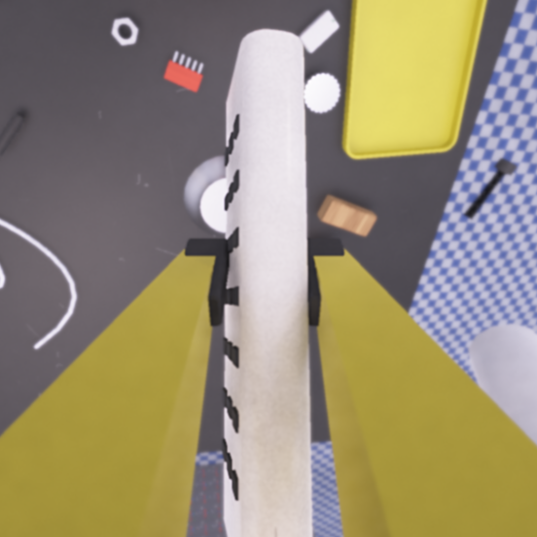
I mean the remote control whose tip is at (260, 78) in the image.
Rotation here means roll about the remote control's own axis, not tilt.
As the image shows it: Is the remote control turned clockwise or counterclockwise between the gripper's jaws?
clockwise
